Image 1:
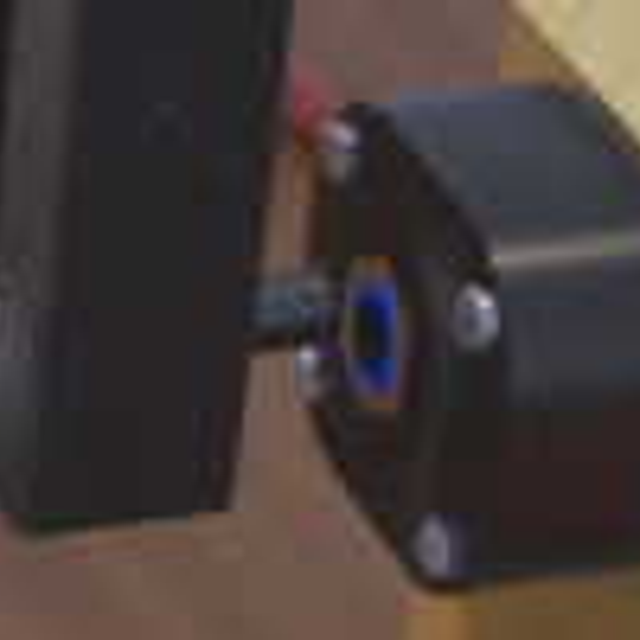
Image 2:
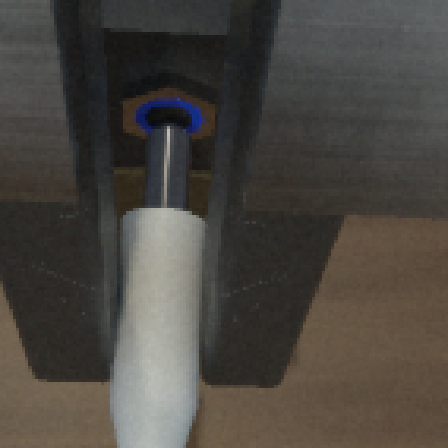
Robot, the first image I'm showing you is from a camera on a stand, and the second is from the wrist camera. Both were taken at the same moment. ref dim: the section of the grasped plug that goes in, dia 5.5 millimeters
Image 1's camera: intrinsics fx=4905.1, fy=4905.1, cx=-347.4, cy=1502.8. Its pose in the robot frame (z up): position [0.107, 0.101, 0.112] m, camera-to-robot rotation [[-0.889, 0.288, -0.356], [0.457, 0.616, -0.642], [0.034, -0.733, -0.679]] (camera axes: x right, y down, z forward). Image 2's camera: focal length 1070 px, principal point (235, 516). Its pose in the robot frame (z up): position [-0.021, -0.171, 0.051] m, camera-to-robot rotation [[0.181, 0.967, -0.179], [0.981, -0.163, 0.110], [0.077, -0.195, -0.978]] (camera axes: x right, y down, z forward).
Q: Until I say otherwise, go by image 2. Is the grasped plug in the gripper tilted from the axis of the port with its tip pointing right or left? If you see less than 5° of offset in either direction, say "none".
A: none

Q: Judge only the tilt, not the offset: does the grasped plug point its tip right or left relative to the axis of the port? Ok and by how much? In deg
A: Right, 2°

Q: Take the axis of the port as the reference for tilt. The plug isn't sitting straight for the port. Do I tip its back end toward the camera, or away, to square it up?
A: Toward

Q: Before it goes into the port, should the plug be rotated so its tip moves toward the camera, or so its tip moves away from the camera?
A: It should be rotated so its tip moves away from the camera.

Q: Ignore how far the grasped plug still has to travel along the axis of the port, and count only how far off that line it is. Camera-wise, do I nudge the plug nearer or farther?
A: farther
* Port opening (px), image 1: (374, 336)
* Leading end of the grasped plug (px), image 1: (332, 299)
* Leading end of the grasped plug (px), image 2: (170, 131)
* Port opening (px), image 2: (168, 118)
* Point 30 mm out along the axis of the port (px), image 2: (164, 353)
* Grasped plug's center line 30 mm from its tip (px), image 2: (154, 384)
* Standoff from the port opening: 4 mm
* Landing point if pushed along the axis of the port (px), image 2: (170, 101)
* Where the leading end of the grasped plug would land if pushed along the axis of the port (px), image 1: (381, 293)

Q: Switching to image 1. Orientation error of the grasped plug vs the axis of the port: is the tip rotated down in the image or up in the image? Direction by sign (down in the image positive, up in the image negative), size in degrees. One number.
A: -5

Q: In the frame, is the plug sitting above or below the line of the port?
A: Above
